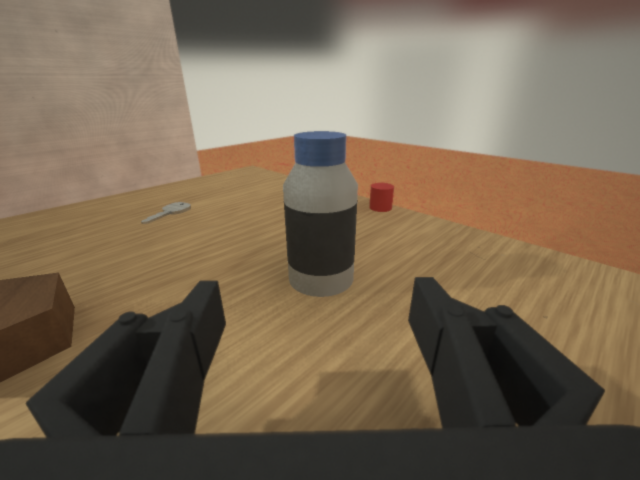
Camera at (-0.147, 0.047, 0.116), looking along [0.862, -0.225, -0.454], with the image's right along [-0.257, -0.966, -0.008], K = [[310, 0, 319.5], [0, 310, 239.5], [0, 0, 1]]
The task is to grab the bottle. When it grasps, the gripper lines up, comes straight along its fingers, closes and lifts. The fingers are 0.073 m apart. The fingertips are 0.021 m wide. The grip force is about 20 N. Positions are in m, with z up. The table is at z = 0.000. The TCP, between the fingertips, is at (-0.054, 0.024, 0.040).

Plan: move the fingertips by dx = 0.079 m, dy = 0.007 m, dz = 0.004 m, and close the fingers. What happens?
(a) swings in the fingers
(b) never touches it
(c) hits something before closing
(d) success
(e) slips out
c
